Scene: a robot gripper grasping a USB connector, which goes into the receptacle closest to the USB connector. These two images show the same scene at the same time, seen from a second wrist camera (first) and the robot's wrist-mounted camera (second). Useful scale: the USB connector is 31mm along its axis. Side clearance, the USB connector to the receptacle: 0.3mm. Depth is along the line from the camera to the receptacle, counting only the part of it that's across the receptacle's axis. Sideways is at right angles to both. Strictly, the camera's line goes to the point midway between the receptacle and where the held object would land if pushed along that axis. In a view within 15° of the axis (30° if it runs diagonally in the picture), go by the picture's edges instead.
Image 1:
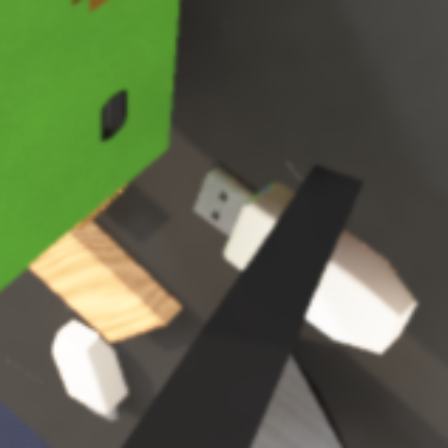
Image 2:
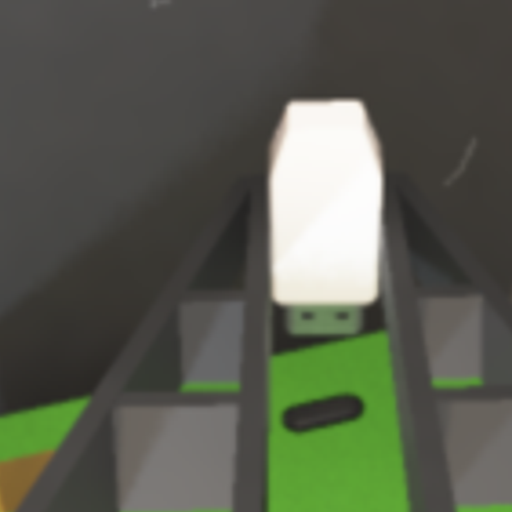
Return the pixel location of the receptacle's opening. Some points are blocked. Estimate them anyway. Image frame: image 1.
(113, 115)
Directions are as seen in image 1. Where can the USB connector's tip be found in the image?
(206, 185)
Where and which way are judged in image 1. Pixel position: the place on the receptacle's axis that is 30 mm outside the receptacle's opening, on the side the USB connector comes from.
(307, 240)
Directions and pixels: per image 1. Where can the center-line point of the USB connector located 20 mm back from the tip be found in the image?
(330, 277)
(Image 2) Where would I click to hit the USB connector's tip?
(323, 326)
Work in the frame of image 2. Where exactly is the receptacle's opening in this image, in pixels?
(322, 413)
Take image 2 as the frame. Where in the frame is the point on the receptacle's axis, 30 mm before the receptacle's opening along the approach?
(320, 220)
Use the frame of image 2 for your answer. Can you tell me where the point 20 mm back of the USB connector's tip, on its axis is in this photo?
(324, 196)
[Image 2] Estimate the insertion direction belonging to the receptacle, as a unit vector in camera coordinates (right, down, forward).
[0.02, 0.83, 0.55]
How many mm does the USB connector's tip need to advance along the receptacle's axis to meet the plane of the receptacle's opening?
15.5 mm
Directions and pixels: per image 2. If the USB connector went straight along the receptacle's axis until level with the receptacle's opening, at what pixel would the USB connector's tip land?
(324, 420)
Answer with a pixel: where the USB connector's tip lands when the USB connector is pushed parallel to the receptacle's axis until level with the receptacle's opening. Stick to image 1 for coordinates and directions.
(106, 121)
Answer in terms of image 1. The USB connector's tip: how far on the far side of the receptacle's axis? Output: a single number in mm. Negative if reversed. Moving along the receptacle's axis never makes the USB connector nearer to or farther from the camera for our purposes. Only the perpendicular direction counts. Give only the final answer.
-0.5
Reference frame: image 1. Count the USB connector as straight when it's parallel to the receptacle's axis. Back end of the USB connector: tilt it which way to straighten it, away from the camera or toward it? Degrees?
Away from the camera, 2°
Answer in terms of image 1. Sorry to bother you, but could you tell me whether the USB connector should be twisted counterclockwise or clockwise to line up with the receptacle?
Counterclockwise
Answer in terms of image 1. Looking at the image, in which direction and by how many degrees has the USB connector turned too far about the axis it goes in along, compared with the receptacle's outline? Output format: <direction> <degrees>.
clockwise 15
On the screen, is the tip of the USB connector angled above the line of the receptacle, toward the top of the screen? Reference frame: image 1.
Yes
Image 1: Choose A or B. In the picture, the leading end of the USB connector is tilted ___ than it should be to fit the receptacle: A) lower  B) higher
B
